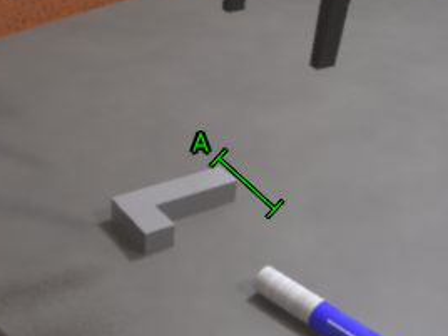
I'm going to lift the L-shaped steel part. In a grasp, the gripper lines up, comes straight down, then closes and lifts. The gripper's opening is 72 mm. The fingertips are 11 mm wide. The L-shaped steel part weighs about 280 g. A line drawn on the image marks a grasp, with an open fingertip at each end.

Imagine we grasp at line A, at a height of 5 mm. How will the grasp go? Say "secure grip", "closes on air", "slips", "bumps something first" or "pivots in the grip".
closes on air
